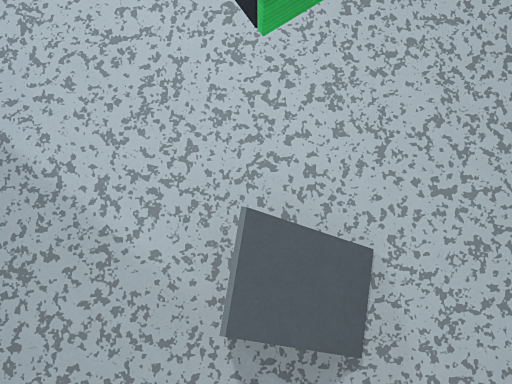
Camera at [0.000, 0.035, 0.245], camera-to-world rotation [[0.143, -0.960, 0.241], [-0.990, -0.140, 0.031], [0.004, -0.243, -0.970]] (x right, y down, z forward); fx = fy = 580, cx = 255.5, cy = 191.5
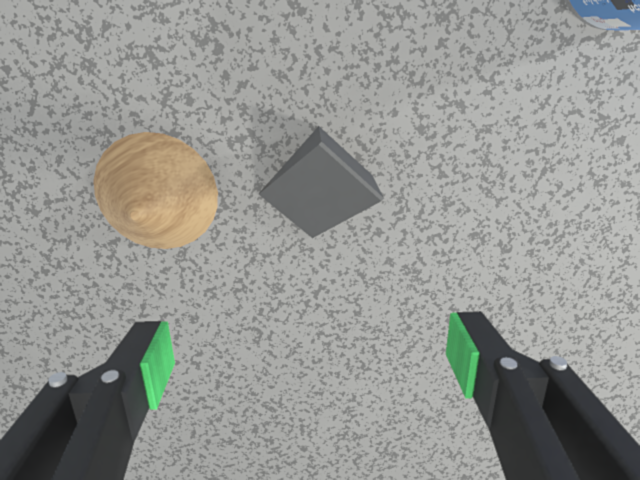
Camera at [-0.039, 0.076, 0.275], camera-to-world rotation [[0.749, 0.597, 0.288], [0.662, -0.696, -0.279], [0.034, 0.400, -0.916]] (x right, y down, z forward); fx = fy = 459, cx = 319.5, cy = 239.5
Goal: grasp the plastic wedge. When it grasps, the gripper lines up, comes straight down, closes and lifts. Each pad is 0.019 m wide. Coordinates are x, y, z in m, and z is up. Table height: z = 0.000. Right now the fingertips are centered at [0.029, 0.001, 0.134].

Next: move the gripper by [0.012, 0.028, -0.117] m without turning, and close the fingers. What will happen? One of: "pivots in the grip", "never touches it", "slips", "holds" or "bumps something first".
slips

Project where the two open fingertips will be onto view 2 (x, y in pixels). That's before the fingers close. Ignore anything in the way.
[267, 202] and [438, 198]

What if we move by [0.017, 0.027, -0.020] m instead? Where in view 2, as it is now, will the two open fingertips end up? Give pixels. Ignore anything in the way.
[258, 290] and [510, 283]

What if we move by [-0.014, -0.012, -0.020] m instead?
[138, 312] and [388, 304]

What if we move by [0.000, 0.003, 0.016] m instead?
[163, 366] and [467, 357]

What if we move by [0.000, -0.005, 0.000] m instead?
[164, 350] and [438, 341]
